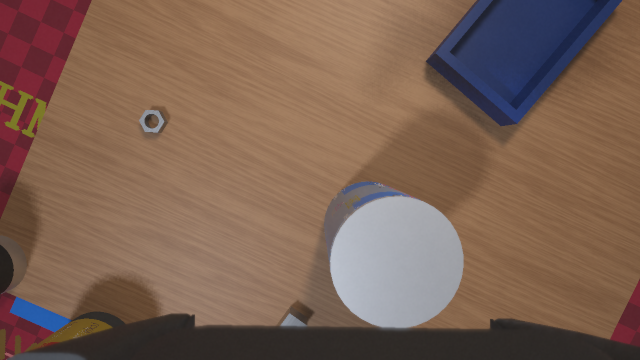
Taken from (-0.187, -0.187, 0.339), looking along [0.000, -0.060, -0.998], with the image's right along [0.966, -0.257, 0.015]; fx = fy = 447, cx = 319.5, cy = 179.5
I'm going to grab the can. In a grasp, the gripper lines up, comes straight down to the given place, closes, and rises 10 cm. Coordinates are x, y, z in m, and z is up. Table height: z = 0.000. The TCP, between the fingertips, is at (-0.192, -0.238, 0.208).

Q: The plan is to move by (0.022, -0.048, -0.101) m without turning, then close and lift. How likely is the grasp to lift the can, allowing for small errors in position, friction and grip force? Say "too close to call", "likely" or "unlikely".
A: unlikely

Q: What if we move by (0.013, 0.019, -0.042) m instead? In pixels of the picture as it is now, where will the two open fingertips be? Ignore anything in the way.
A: (242, 227) and (468, 231)

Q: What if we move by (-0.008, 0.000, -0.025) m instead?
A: (190, 300) and (438, 304)

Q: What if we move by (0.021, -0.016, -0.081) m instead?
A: (292, 278) and (474, 281)

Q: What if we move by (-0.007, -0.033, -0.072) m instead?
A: (241, 334) and (430, 337)

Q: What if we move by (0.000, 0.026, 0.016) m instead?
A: (151, 249) and (491, 255)

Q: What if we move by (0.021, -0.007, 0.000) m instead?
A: (270, 326) and (563, 330)
